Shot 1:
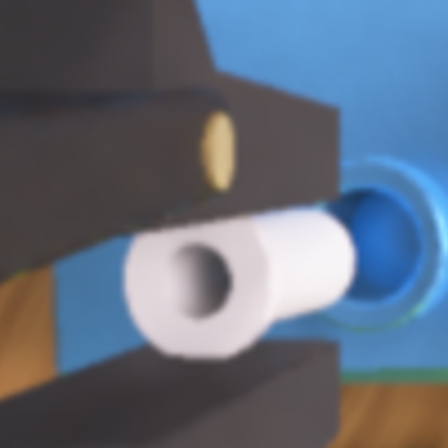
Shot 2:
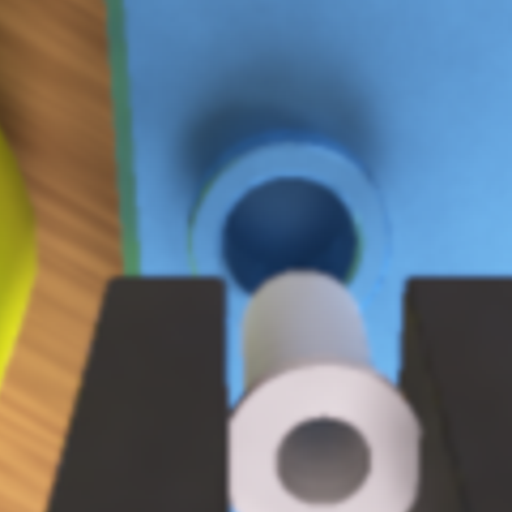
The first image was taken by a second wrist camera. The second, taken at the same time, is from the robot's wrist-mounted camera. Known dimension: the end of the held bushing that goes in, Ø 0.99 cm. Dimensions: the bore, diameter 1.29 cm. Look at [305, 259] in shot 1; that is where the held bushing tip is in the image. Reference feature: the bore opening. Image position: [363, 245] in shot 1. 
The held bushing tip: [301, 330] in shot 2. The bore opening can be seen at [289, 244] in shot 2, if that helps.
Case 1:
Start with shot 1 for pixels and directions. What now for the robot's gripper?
It's lined up and straight, so push it straight in.
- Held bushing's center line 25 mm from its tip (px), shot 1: [202, 280]
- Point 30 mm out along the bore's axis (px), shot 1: [262, 266]
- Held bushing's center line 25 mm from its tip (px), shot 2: [322, 455]
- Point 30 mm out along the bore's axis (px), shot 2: [307, 355]
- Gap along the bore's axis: 21.4 mm
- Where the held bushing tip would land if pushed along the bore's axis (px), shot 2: [289, 255]
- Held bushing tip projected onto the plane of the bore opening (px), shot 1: [372, 245]
